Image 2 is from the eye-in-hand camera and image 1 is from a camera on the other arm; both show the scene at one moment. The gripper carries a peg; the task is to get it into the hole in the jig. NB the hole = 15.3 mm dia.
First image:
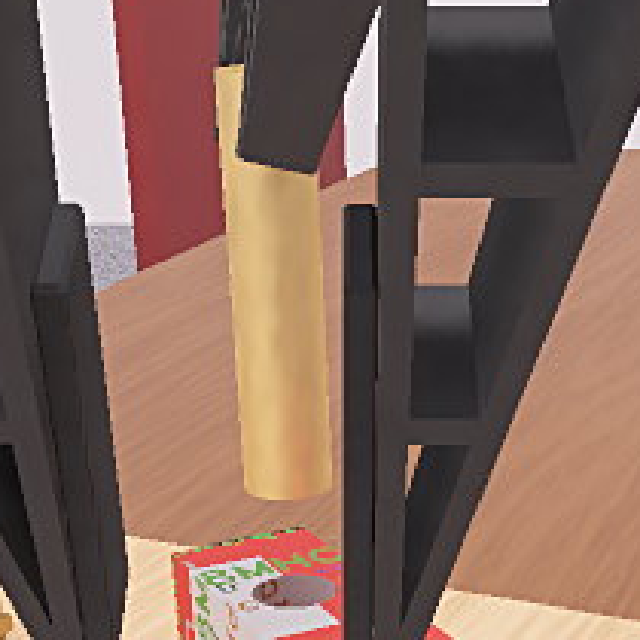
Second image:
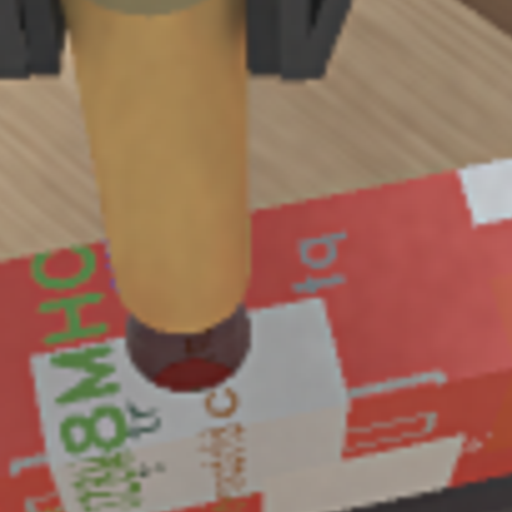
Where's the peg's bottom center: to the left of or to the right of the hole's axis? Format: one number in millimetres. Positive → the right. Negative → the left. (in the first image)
0.0
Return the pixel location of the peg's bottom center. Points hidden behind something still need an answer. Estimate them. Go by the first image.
[288, 484]
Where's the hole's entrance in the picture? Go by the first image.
[294, 591]
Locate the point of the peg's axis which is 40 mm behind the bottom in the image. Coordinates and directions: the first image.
[274, 245]
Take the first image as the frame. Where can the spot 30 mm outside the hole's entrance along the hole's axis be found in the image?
[285, 425]
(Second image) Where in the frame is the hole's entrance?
[188, 333]
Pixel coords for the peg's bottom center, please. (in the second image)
[182, 270]
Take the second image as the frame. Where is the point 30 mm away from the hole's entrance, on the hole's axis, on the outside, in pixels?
[178, 231]
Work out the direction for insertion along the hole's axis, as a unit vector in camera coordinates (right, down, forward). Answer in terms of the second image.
[-0.01, 0.46, 0.89]
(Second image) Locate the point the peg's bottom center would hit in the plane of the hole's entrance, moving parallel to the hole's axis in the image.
[188, 333]
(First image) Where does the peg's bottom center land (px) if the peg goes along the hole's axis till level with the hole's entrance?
[294, 591]
